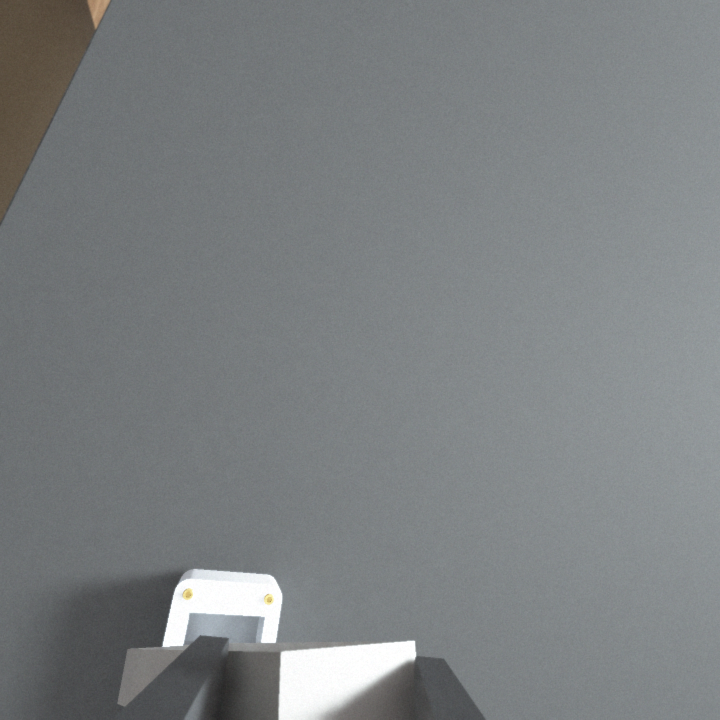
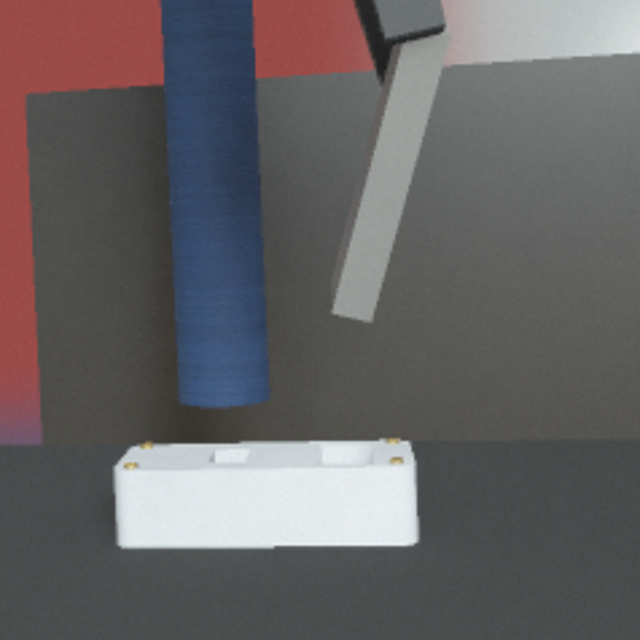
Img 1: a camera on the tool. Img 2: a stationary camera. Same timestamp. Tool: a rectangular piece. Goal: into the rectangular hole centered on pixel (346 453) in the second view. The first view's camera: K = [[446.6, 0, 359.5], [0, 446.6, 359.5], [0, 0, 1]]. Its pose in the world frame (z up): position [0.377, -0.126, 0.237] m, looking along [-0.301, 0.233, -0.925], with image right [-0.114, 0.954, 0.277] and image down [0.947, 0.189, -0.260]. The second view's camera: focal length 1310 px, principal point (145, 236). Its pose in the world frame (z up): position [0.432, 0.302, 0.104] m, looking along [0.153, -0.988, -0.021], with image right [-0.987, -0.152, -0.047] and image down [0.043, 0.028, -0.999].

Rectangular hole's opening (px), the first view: (223, 637)
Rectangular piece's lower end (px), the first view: (171, 671)
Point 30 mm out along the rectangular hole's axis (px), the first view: (223, 664)
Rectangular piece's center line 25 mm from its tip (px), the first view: (200, 674)
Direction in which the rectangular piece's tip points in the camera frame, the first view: [-0.60, 0.43, 0.68]
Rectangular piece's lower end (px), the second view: (350, 300)
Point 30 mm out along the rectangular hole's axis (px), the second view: (342, 359)
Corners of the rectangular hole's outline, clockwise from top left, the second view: (320, 445), (372, 444), (374, 463), (319, 464)
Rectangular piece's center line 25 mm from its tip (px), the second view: (369, 231)
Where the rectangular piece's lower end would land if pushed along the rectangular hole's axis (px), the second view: (357, 444)
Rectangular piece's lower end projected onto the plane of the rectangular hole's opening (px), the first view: (184, 625)
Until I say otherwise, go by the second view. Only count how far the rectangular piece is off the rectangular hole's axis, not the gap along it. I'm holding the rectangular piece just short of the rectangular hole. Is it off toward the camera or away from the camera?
It's off away from the camera.
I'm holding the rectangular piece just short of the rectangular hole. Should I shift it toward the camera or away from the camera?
I should shift it toward the camera.
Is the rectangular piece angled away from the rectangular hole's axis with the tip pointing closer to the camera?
No
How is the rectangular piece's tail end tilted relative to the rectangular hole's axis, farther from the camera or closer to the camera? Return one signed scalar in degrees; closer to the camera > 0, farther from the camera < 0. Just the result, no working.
+20
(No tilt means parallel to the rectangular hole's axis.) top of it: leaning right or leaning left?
right
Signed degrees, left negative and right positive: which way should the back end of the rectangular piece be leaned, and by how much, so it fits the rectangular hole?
-16°
